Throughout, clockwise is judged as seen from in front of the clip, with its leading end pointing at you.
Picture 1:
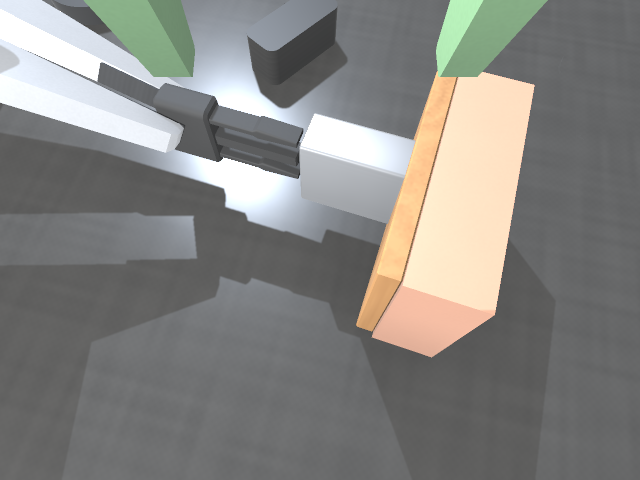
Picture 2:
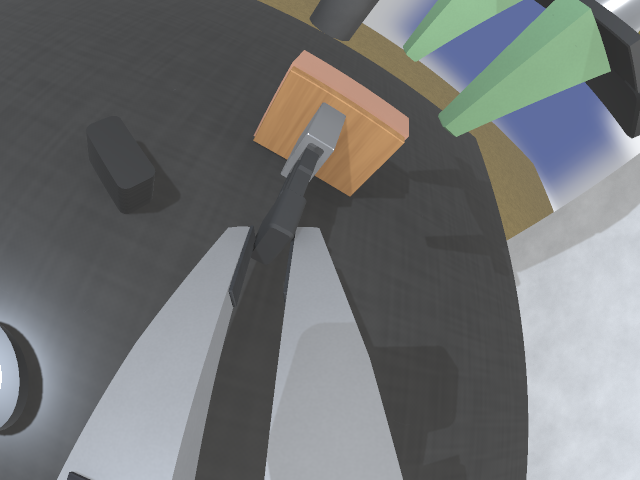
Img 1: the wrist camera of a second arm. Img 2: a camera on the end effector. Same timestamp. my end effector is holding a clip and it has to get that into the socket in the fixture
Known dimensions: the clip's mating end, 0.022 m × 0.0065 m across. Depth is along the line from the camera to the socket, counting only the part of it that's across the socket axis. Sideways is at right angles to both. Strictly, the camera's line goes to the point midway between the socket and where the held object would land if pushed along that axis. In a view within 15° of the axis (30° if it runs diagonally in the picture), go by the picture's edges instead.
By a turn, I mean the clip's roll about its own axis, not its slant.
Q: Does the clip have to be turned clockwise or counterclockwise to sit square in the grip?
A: clockwise
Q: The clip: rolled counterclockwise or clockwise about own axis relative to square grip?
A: counterclockwise
